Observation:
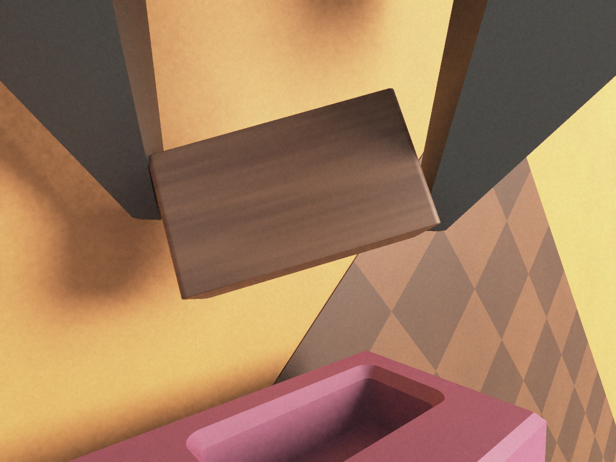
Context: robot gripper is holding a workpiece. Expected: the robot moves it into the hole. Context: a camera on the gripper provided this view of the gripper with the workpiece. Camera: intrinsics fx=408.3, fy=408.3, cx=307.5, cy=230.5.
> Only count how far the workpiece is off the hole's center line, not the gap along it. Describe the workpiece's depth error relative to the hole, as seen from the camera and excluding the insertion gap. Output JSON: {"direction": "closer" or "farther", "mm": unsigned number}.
{"direction": "closer", "mm": 2.0}
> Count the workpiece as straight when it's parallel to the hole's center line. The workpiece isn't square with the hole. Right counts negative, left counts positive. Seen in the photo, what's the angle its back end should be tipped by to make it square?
-17°
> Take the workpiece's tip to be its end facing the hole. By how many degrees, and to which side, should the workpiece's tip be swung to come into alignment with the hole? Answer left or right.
17 degrees, left
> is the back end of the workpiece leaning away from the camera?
yes
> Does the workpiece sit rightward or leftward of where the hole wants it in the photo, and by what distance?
Leftward, 2.4 mm
